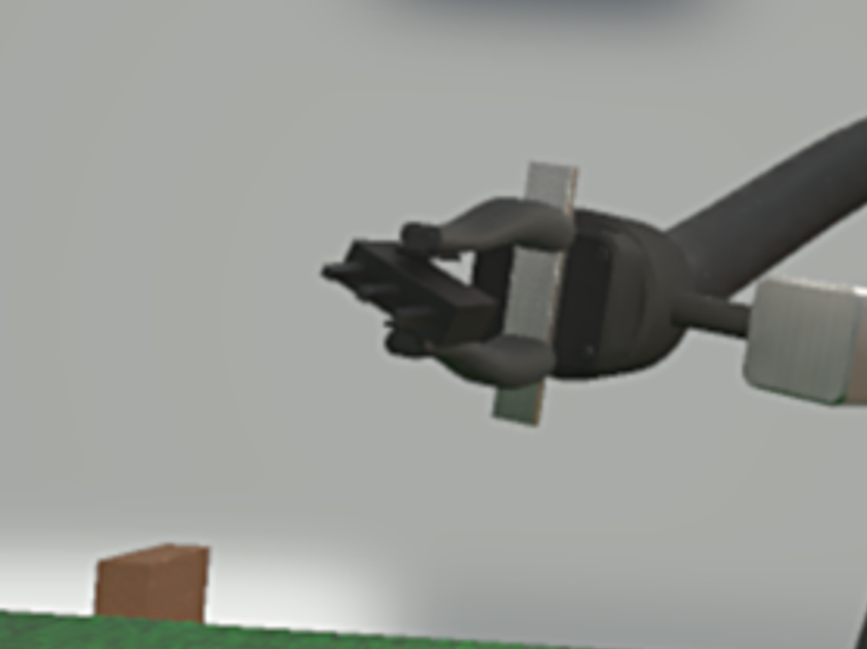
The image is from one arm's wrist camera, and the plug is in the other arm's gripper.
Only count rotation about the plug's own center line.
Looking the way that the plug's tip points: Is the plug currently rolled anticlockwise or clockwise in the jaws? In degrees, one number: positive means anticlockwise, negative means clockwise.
20

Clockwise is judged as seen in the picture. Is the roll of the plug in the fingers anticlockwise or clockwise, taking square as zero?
clockwise
